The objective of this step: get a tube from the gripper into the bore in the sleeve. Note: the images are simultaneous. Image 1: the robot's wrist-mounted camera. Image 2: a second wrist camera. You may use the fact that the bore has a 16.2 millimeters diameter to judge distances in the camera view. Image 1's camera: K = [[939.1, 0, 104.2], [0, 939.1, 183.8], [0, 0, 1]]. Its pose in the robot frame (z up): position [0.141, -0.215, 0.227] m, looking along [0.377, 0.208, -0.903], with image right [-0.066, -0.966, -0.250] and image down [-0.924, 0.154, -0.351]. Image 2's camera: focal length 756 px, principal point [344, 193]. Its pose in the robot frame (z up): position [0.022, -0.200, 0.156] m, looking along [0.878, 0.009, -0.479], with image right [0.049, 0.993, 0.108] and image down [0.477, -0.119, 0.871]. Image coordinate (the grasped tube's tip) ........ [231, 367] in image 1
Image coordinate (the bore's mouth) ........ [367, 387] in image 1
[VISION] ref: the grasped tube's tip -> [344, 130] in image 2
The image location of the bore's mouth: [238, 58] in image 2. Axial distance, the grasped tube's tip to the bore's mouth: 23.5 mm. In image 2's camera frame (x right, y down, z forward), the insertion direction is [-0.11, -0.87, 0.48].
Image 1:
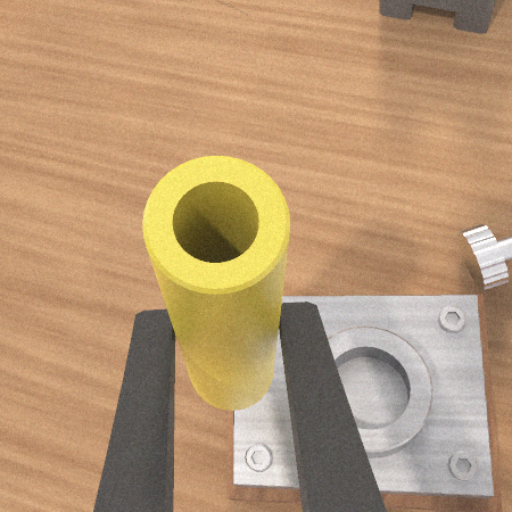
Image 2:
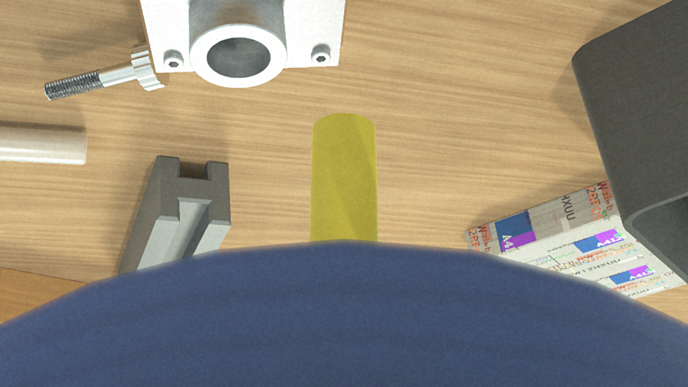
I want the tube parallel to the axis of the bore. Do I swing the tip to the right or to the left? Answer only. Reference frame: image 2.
Left

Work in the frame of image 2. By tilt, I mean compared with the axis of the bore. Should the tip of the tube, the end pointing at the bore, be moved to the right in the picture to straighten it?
No

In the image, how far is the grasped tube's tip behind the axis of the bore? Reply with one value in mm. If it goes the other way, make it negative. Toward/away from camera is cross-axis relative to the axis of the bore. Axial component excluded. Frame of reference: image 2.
1.1
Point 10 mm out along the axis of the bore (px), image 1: [367, 379]
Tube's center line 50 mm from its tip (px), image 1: [223, 296]
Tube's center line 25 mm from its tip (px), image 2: [344, 225]
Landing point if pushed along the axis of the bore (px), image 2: [333, 53]
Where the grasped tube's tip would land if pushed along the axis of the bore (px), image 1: [245, 388]

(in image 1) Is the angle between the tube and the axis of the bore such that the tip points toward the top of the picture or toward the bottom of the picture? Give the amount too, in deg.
Down, 1°
